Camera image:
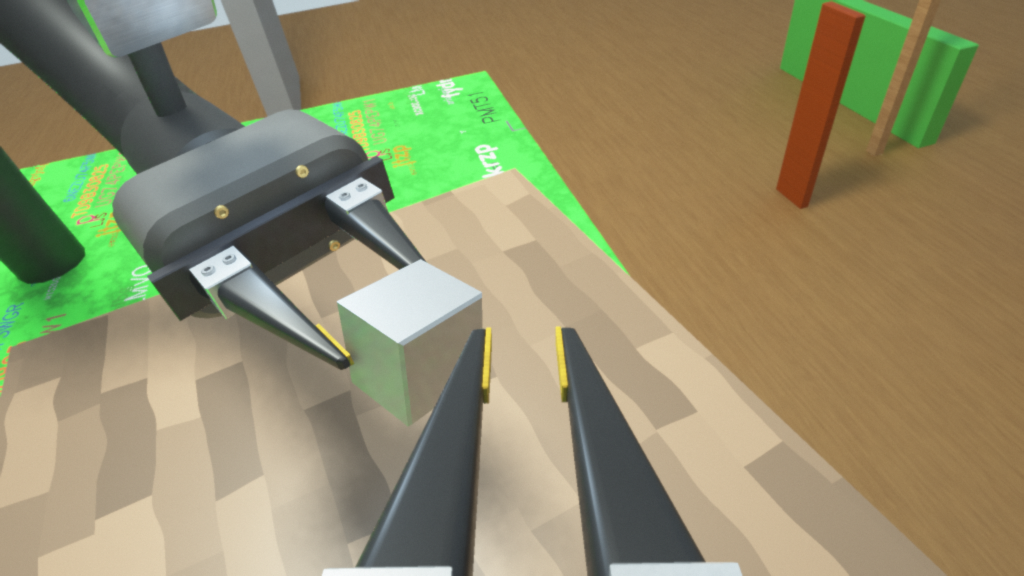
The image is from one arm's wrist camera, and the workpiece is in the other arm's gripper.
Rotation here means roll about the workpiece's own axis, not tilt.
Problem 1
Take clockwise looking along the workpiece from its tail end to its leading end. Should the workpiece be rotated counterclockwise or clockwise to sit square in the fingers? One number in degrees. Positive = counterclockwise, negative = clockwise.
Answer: -12
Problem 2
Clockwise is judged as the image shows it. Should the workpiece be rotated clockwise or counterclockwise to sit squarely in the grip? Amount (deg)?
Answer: counterclockwise, 12°
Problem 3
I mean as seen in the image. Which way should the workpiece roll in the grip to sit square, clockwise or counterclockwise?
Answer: counterclockwise
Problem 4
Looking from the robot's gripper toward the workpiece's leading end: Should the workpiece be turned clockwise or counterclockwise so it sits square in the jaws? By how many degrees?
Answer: clockwise, 12°
